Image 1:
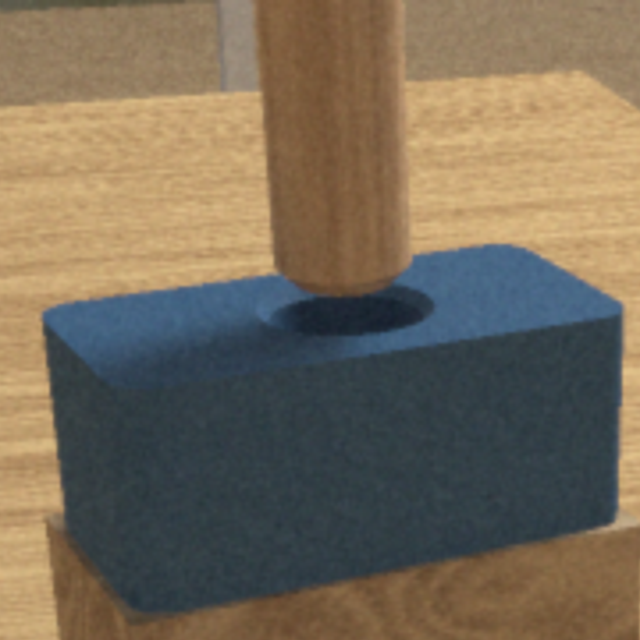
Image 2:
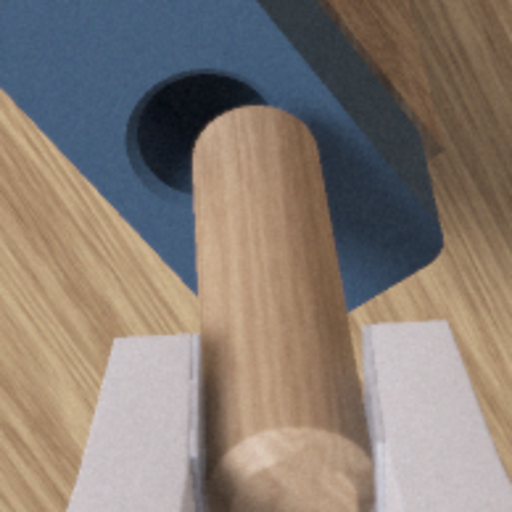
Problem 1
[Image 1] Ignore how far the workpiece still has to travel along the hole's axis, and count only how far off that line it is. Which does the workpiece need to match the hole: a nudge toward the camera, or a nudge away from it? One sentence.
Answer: It needs a nudge away from the camera.
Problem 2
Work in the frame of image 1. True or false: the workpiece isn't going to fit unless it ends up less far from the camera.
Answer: False
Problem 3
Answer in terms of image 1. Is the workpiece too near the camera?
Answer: Yes
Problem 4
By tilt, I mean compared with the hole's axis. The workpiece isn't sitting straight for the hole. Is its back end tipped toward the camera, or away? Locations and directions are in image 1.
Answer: Toward
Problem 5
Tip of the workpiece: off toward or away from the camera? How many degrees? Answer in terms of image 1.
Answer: Away, 2°
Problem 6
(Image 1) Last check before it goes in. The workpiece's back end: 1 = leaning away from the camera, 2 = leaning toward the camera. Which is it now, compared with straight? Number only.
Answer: 2
